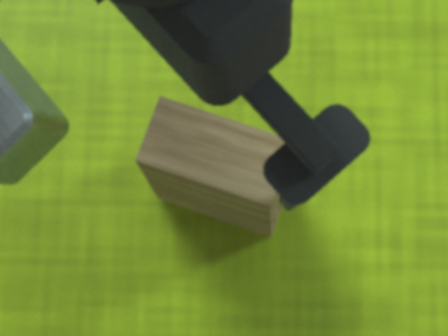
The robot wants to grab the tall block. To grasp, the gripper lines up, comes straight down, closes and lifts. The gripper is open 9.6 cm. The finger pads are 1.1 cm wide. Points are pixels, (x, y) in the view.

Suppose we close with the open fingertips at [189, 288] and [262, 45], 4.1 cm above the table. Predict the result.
It's held firmly, and lifts cleanly.
